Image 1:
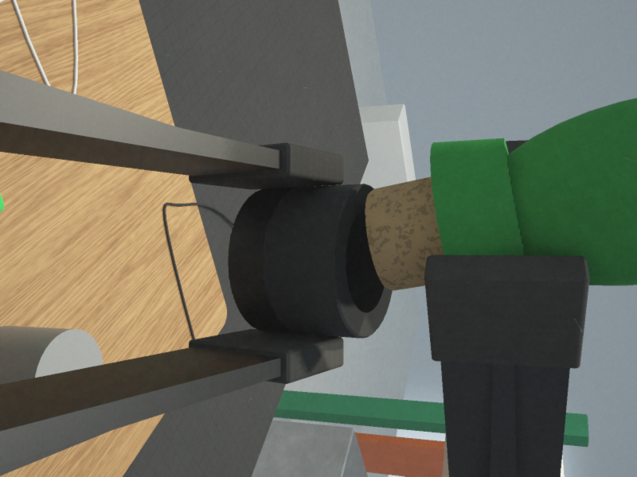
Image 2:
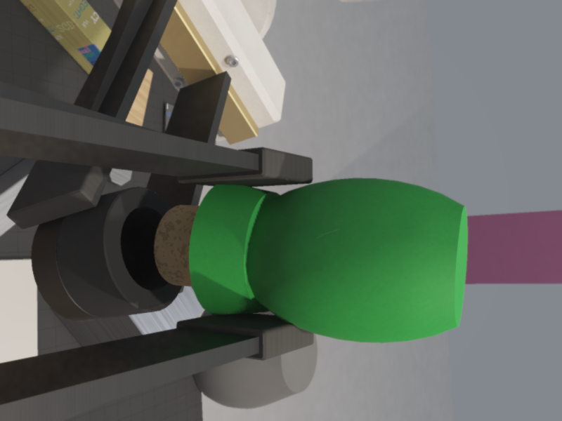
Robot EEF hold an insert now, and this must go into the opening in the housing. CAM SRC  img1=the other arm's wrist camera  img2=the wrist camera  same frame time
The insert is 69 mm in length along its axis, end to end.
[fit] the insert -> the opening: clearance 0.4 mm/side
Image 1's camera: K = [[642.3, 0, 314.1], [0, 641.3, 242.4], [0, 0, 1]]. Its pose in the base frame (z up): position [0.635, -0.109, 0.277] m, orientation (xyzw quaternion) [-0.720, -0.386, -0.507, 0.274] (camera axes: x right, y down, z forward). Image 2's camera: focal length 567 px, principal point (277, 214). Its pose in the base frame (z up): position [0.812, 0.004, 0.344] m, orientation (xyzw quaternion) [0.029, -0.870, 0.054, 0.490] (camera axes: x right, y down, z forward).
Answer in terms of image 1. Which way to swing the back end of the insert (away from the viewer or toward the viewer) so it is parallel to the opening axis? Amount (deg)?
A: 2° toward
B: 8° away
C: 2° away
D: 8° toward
D
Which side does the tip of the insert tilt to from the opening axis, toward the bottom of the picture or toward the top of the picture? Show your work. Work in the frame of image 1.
Tip at (380, 240)
30 mm back along its center line: (540, 210)
If it were straight, that would be at (540, 239)
The difference has a component of 29.8 px toward the top of the picture
At about 5.62 px/mm, that's 29.8 / 5.62 = 5.3 mm
Its back end leans asin(5.3 / 30) = 10° that way, so its tip points toward the bottom of the picture
Answer: Down
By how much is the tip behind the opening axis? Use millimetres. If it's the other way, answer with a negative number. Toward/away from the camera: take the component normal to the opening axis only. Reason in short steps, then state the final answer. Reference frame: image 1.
Image 1: tip at (380, 240), opening at (368, 260)
Image 2: tip at (176, 244), opening at (150, 248)
Let g be the gap along the axis, d the offset away from image 1's camera, and s the offset downward in image 1
s ≈ -4.1 mm
In image 1 it looks 2.5 mm out along the axis: 0.92 g + 0.4 d + 0.01 s = 2.5
In image 2 it looks 6.7 mm out along the axis: 0.79 g - 0.44 d - 0.44 s = 6.7
Solving: g = 4.3 mm, d = -3.5 mm
Answer: -3.5
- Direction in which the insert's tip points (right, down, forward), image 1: [-0.93, 0.18, 0.33]
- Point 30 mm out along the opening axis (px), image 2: (254, 227)
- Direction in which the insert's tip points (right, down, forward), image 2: [-0.92, -0.04, 0.39]
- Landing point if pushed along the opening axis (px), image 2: (163, 247)
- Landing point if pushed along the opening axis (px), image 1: (361, 240)
